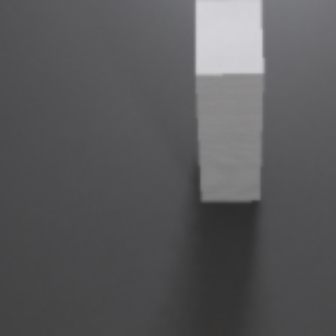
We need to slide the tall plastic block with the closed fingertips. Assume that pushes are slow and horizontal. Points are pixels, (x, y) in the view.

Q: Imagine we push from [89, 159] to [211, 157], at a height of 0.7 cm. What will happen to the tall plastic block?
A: It slides along with almost no turn.

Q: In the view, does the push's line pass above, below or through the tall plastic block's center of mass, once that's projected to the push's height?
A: Through it

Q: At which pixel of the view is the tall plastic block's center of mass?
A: [229, 105]
